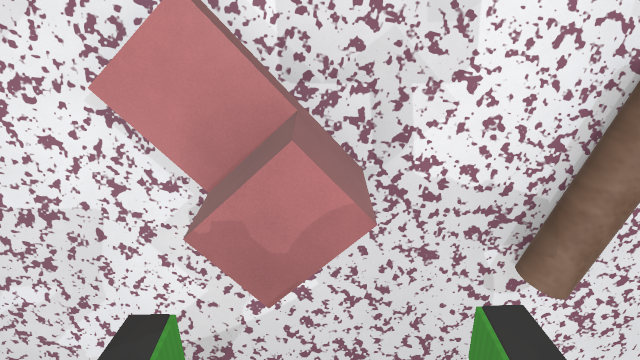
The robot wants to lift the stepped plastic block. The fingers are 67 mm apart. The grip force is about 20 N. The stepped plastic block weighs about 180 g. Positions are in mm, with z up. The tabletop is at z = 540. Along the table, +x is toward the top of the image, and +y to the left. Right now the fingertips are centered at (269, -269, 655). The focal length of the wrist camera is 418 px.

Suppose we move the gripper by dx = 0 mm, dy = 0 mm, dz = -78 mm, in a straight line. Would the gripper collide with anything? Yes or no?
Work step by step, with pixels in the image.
Path of the gripper's tip: (326, 335) to (322, 191)
Height above the table: 115 mm to 37 mm
After 61 mm, a finger hits the stepped plastic block at (226, 199).
Answer: Yes
